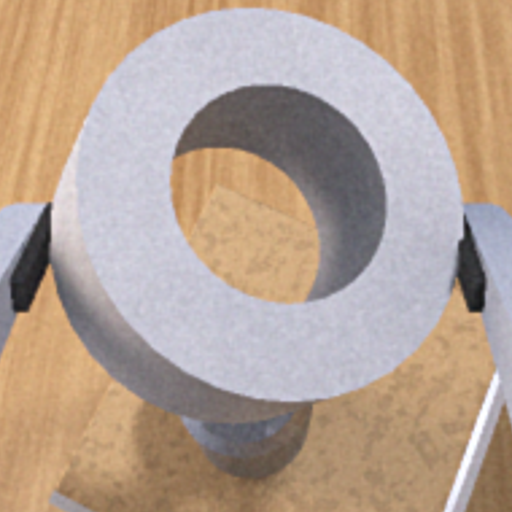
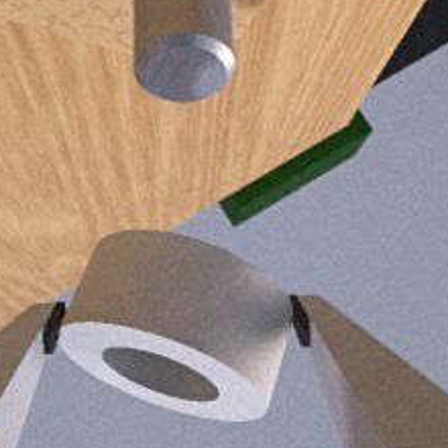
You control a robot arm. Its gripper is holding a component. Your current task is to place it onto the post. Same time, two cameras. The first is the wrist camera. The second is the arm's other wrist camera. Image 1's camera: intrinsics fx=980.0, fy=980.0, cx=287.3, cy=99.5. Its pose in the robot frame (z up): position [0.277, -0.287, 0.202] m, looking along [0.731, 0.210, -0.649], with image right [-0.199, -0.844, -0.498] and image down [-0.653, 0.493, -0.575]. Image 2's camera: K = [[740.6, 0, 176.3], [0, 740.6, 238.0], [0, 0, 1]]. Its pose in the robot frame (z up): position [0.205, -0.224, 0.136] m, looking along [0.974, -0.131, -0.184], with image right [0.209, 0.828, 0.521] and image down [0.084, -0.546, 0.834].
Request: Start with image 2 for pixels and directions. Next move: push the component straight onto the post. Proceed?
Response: No. Tilt the component's back end 20 degrees right, pivoting on its leading end. Shift the component 8.3 mm towards the camera. Then guide it straight on.
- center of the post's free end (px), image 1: [243, 380]
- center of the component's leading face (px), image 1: [227, 240]
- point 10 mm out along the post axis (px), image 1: [241, 369]
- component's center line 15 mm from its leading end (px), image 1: [267, 203]
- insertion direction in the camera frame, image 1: [0.00, 0.44, 0.90]
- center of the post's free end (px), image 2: [184, 75]
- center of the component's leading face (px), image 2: [191, 287]
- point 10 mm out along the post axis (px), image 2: [185, 111]
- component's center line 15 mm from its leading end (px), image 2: [168, 352]
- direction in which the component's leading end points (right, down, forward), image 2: [0.32, -0.83, 0.45]
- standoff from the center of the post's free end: 48.8 mm
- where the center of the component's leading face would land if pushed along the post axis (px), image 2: [185, 98]
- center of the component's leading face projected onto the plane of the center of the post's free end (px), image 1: [243, 330]
